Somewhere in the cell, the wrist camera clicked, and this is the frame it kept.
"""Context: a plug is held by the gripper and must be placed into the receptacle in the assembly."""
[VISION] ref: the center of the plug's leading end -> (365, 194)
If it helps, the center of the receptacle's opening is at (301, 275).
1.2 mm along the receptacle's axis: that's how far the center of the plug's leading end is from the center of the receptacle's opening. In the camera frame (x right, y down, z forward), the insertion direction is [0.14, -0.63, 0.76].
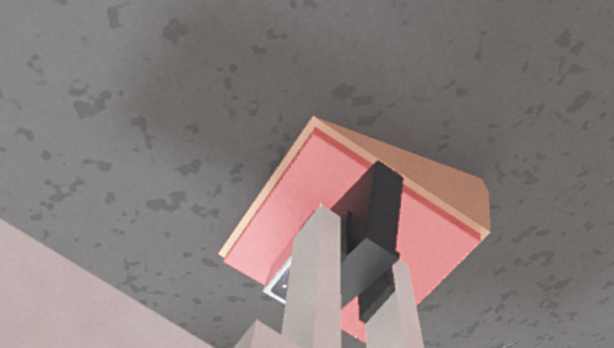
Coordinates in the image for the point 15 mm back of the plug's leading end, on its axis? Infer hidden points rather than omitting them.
(359, 233)

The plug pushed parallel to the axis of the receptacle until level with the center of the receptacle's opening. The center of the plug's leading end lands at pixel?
(366, 191)

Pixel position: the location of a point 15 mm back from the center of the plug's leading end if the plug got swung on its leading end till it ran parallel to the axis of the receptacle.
(358, 227)

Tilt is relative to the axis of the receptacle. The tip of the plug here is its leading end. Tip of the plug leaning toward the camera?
Yes

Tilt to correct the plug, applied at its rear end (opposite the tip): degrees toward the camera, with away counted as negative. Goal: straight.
6°

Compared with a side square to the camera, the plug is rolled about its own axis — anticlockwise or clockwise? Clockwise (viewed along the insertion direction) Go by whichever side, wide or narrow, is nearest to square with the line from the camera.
Clockwise

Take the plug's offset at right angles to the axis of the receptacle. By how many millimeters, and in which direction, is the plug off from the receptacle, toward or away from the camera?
31.4 mm toward the camera

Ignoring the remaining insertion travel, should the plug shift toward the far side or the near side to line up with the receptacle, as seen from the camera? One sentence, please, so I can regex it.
It should shift toward the far side.

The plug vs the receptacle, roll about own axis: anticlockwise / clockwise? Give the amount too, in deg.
3° clockwise

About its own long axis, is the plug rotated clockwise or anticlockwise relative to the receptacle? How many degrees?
3° clockwise

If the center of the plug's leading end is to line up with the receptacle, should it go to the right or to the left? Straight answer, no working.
Left

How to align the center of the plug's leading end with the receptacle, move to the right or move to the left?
Left

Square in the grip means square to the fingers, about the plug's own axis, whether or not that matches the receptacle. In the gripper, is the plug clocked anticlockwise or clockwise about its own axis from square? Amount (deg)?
0°
